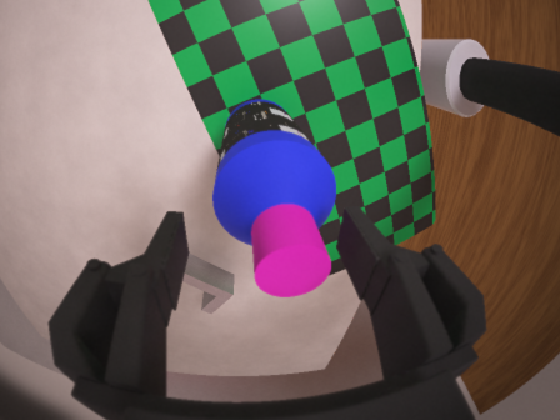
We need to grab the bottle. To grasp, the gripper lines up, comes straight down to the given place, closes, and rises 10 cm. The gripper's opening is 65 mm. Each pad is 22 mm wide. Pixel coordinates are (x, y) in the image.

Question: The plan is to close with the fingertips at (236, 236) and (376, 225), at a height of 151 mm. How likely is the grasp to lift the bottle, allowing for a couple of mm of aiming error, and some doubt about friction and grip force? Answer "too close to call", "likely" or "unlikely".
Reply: likely
